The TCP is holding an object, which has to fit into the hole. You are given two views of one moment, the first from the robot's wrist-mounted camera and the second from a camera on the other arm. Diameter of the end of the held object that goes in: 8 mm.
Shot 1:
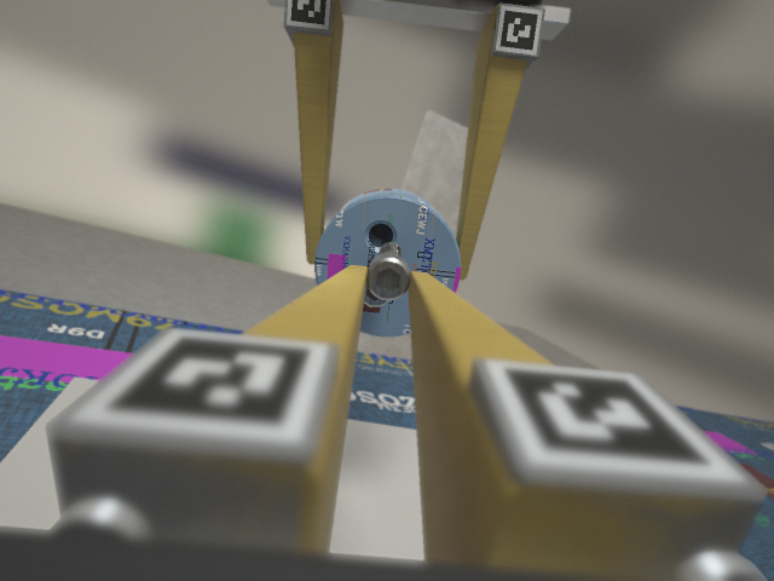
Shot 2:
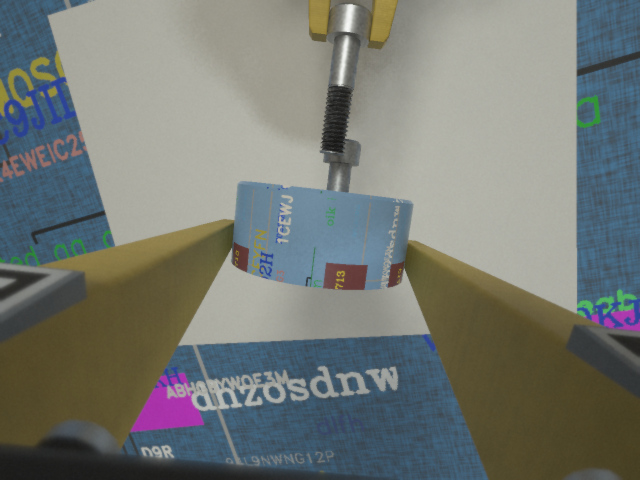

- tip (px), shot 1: [390, 252]
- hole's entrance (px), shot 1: [380, 236]
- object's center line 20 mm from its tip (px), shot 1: [389, 264]
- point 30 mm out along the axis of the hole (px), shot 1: [379, 254]
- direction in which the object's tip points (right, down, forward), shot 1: [0.02, -0.29, 0.96]
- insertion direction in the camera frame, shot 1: [0.00, -0.33, 0.94]
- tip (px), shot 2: [331, 154]
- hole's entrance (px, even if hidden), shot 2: [340, 192]
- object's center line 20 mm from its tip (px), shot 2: [341, 85]
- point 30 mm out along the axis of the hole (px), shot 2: [353, 88]
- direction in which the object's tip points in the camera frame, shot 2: [-0.14, 0.97, 0.18]
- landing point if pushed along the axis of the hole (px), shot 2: [327, 190]
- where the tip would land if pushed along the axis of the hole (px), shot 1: [390, 245]
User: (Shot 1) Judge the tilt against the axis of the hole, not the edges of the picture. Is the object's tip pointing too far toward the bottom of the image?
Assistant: Yes
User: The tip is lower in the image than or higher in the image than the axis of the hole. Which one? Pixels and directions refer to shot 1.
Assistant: lower
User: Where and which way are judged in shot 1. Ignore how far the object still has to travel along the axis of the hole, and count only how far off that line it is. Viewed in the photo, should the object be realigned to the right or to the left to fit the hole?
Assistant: Left
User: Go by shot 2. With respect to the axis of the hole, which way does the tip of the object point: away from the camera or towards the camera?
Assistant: away
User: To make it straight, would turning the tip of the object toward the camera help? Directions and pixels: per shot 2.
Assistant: Yes
